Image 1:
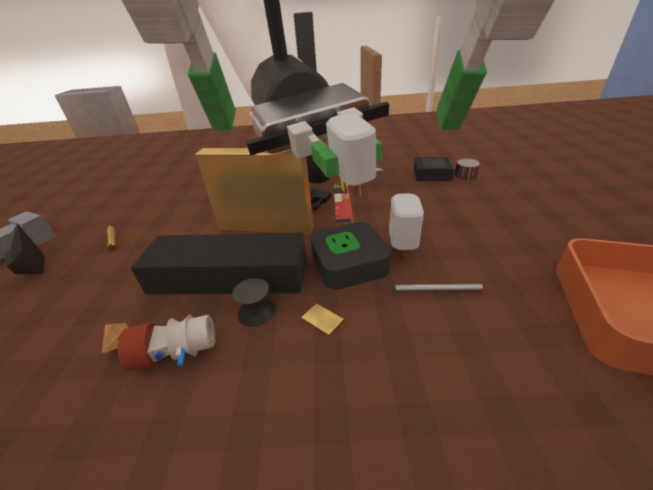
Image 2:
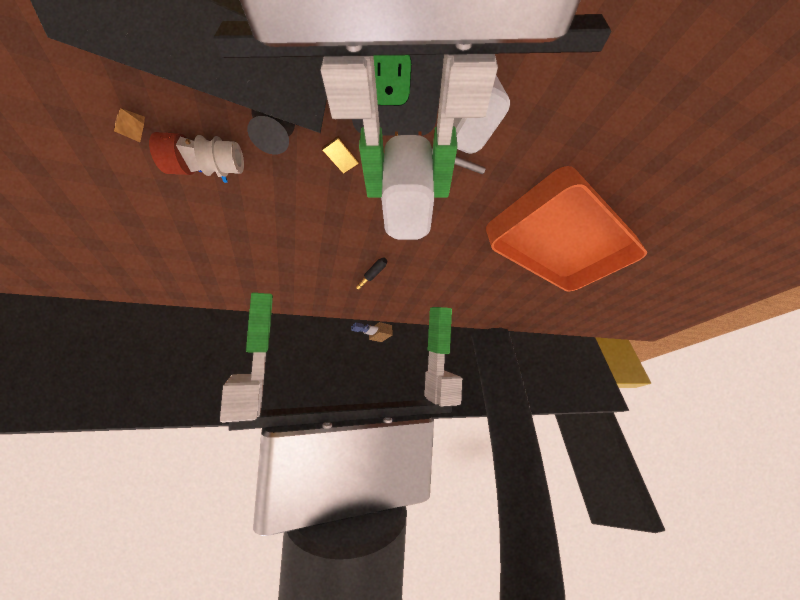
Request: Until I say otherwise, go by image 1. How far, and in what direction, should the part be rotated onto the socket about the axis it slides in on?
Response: 4 degrees clockwise

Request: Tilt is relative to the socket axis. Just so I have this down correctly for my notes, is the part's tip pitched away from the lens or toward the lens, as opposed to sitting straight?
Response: Away

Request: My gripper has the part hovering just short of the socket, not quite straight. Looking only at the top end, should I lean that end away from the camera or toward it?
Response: Away from the camera.

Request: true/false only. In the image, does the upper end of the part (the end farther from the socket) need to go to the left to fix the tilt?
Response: false

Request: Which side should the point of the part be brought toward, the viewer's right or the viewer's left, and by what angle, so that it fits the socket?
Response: The viewer's left, 3°

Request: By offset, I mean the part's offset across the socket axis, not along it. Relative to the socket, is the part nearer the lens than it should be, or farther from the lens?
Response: Nearer

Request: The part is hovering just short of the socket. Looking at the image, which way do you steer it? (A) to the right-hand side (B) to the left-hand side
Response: B
